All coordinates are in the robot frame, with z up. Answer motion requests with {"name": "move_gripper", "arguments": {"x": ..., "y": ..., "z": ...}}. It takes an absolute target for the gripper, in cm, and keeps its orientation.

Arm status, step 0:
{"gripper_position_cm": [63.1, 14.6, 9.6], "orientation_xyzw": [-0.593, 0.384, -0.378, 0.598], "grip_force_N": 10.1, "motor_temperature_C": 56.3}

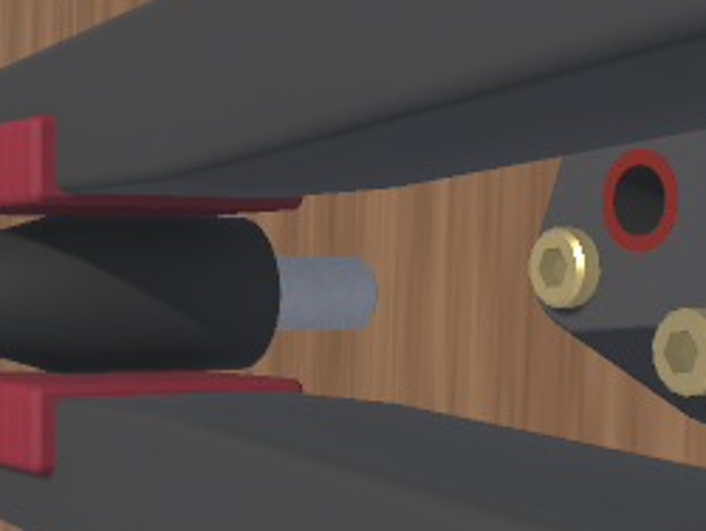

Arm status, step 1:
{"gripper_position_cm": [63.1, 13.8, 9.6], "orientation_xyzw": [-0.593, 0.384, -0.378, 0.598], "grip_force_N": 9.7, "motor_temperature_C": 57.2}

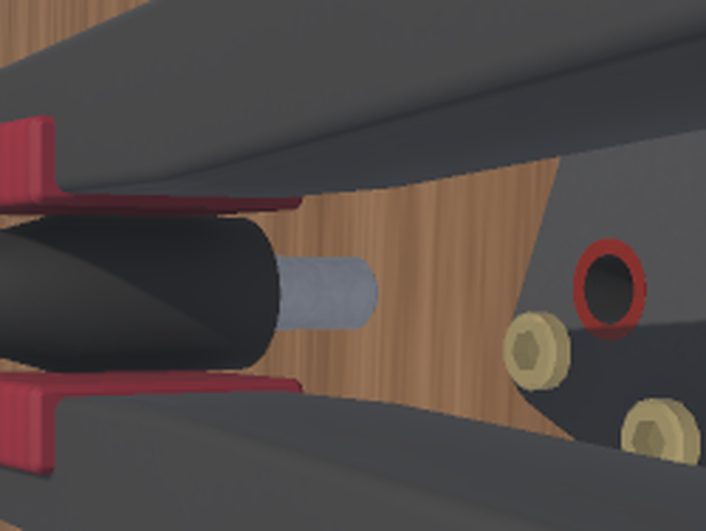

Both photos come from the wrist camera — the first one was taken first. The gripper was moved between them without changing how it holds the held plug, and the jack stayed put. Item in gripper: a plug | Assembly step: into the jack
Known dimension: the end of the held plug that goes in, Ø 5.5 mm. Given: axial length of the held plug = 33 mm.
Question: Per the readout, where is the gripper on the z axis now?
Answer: 9.6 cm
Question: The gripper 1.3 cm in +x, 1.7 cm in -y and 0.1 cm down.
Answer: {"name": "move_gripper", "arguments": {"x": 64.4, "y": 12.1, "z": 9.5}}
